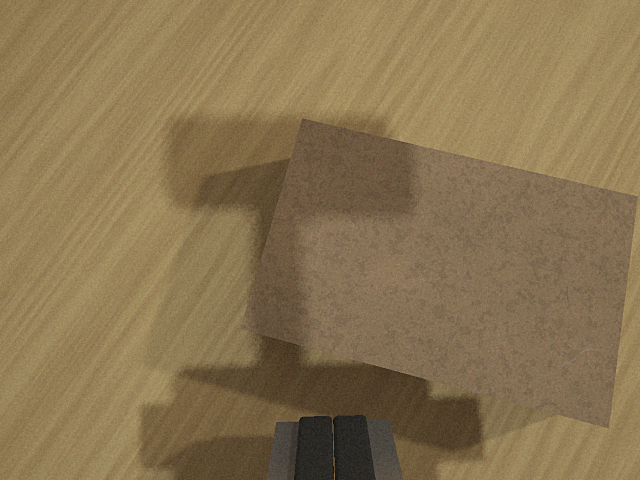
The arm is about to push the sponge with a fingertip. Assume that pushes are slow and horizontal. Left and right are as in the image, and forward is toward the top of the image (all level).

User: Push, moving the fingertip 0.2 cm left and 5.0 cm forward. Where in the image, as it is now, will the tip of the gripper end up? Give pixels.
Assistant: (324, 254)

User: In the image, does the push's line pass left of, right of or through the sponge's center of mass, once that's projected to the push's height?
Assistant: Left of it

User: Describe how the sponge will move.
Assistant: It slides, and turns clockwise by about 30° (seen from above).
